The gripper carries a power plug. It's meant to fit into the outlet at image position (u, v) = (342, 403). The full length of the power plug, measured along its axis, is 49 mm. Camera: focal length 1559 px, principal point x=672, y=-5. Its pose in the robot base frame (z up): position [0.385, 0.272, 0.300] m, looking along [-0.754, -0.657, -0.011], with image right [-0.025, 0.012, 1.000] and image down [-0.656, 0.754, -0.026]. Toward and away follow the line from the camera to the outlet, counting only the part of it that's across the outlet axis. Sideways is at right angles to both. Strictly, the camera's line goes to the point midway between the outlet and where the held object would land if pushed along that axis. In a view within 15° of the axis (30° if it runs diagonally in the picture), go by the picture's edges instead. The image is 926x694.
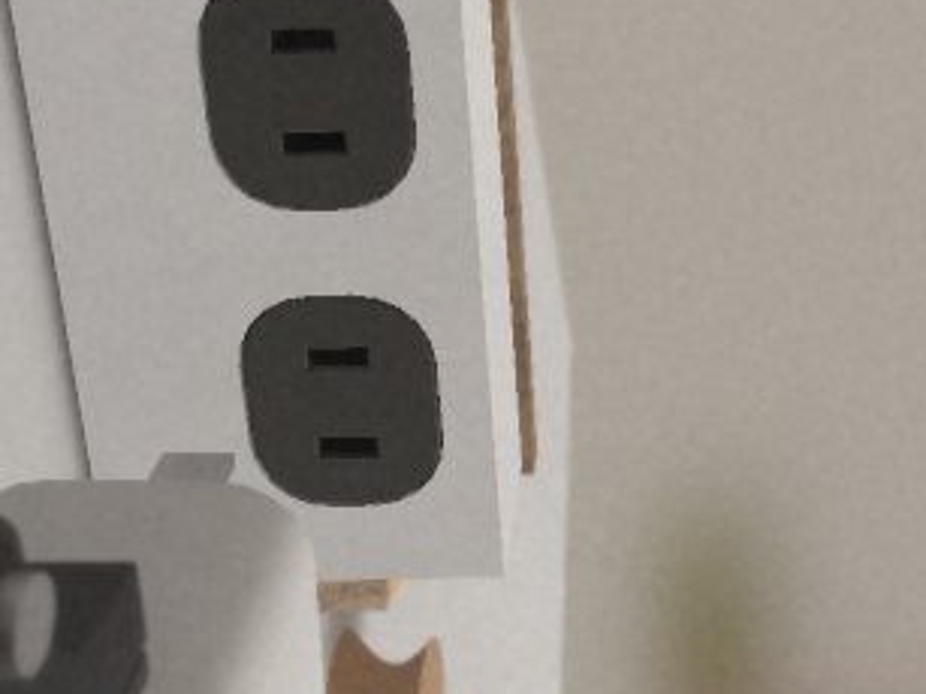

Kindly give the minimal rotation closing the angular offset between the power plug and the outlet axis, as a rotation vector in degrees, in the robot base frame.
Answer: [0, 0, 3]

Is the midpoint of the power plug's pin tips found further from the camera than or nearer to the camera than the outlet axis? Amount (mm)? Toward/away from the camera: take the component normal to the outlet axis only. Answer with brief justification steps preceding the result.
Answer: Tip at x=206, y=519, outlet at x=342, y=403
Gap along the axis ≈ 47.5 mm
Pushed straight in, it lands at x=320, y=263
Its miss has a component of 124.4 px nearer to the camera
Scale that way ≈ 7.21 px/mm
Offset = 124.4 / 7.21 = 17.3 mm
=> 17.3 mm nearer

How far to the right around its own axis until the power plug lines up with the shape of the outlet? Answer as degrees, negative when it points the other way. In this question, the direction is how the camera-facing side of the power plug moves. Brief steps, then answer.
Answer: Across its tip, its midline runs from x=171, y=519 to x=241, y=519
Matched to the outlet, that would run from x=171, y=519 to x=241, y=518
So it's rolled about 2° to the right
=> -2

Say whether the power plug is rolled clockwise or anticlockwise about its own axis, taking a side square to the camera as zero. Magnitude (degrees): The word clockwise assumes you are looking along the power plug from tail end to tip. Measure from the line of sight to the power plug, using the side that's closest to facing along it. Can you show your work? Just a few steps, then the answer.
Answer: Across its tip, its midline runs from x=171, y=519 to x=241, y=519
Square to the camera, that would run from x=174, y=505 to x=238, y=533
So it's rolled about 27° anticlockwise
=> 27° anticlockwise

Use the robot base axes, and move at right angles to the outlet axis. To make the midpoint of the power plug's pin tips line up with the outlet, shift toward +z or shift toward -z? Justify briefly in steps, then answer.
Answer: Move to the right ≈ 8.6 mm, along [-0.36, 0.21, 0.91]
Move further from the camera ≈ 17.3 mm, along [-0.79, 0.46, -0.41]
z: 8.6 × 0.91 + 17.3 × -0.41 = 0.7 mm
=> +z

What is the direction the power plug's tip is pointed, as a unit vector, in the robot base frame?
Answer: [-0.54, -0.84, 0.01]

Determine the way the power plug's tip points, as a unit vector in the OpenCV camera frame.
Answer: [0.01, -0.28, 0.96]

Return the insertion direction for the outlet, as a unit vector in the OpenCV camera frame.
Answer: [0.00, -0.32, 0.95]

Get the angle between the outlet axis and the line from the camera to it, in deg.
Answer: 35

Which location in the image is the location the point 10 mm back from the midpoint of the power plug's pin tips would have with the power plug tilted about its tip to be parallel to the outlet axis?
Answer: x=172, y=595

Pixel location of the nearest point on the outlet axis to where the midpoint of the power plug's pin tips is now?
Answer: x=239, y=691
